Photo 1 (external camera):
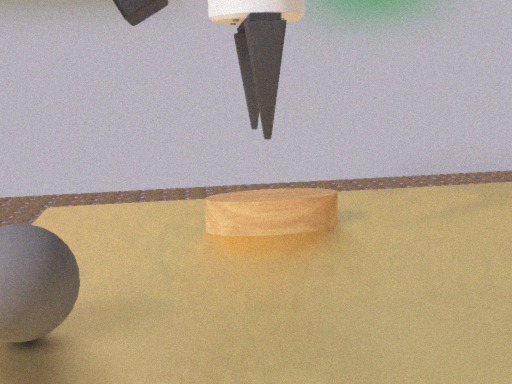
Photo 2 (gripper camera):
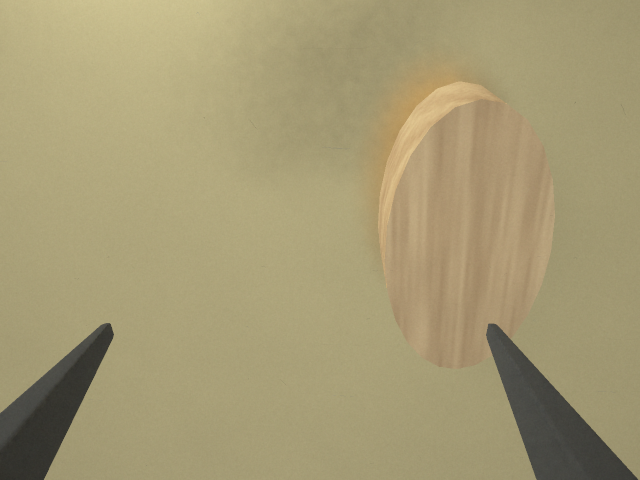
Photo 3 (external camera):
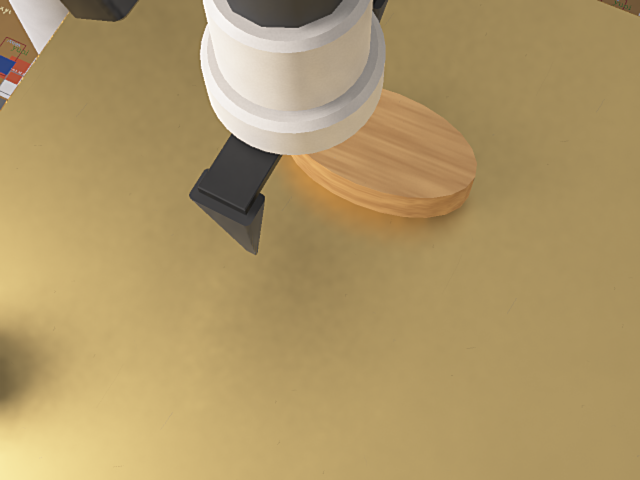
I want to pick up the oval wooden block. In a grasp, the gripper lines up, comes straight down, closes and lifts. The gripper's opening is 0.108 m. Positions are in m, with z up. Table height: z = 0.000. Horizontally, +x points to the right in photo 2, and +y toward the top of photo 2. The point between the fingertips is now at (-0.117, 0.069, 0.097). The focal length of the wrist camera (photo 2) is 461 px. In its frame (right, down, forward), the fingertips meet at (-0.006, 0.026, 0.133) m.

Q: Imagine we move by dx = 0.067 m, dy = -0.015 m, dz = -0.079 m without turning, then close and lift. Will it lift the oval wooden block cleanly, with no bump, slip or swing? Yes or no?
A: Yes

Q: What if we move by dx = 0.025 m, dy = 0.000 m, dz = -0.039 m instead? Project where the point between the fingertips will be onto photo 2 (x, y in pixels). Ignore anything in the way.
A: (374, 258)

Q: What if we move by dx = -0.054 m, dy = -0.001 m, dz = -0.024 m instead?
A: (142, 283)
